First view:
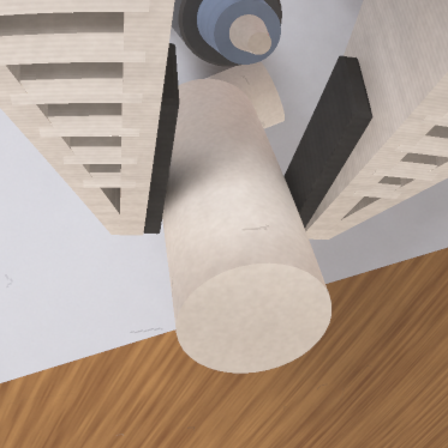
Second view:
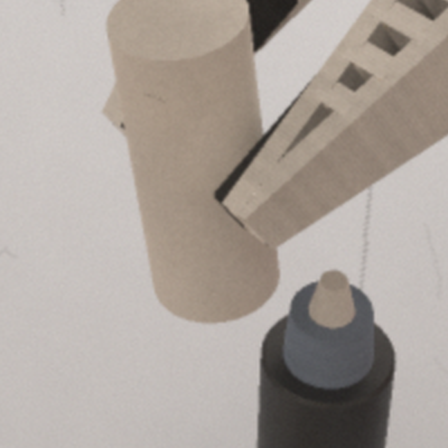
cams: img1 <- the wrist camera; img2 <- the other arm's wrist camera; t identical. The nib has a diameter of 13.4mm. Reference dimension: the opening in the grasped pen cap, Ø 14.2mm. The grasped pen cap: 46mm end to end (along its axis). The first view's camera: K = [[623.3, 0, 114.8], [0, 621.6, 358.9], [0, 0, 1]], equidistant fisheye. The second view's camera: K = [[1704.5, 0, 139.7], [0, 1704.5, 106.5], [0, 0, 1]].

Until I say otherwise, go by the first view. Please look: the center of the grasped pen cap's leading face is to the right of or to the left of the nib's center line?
left
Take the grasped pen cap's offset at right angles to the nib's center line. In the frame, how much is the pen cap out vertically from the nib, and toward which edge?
14 mm, toward the bottom edge
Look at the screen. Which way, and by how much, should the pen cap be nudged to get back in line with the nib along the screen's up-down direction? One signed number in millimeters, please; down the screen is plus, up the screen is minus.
-14 mm
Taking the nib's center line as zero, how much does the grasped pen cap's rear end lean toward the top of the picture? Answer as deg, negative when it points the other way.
-3.9
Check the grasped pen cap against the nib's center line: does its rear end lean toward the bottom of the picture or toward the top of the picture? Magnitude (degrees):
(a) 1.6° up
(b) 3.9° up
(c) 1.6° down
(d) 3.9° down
d
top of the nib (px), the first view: (259, 43)
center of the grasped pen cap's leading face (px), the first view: (204, 125)
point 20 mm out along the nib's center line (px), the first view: (306, 87)
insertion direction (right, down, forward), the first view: [-0.12, -0.71, 0.69]
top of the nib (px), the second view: (334, 280)
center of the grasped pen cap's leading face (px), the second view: (216, 278)
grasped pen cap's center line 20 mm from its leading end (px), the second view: (200, 172)
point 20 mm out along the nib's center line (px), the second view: (342, 178)
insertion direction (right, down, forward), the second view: [0.02, 0.75, 0.66]
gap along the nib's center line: 0.002 m
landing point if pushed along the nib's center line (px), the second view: (216, 288)
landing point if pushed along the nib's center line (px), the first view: (201, 120)
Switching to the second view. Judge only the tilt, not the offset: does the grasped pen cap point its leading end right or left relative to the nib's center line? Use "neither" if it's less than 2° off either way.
right
